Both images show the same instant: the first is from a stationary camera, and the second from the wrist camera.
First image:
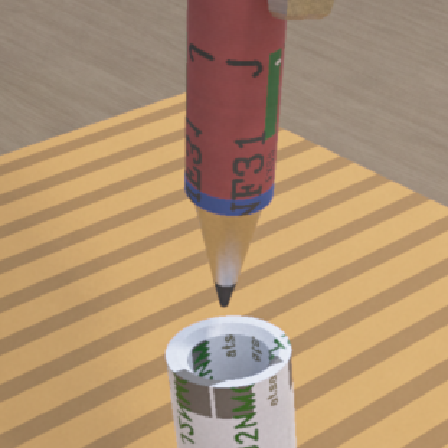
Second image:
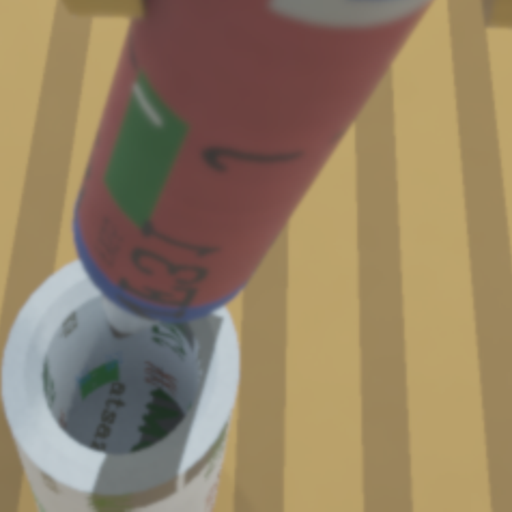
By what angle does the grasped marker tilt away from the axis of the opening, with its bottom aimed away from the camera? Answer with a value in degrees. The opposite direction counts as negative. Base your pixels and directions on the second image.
+2
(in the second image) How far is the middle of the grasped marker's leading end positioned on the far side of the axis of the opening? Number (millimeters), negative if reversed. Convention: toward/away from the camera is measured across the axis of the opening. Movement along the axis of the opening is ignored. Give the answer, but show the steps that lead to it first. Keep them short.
The second image: bottom at (119, 331), opening at (122, 363)
The first image: bottom at (224, 305), opening at (228, 350)
Let g be the gap along the axis, d the offset away from the second image's camera, and s the offset to the right in the second image
s ≈ -0.1 mm
In the second image it looks 3.4 mm out along the axis: 0.29 g + 0.96 d = 3.4
In the first image it looks 10.0 mm out along the axis: 0.82 g + 0.41 d - 0.39 s = 10.0
Solving: g = 12.2 mm, d = -0.2 mm
Answer: -0.2
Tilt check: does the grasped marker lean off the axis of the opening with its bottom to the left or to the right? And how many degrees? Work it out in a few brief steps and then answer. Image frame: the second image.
Bottom at (119, 331)
50 mm back along its center line: (214, 128)
If it were straight, that would be at (107, 118)
The difference has a component of 106.2 px to the right
At about 12.59 px/mm, that's 106.2 / 12.59 = 8.4 mm
Its top leans asin(8.4 / 50) = 10° that way, so its bottom points to the left
Answer: 10° left
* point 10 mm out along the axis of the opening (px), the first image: (225, 313)
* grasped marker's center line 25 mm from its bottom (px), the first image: (228, 212)
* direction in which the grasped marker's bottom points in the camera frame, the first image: [-0.15, 0.68, 0.72]
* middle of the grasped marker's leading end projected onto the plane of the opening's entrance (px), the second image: (121, 365)
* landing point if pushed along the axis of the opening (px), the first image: (228, 350)
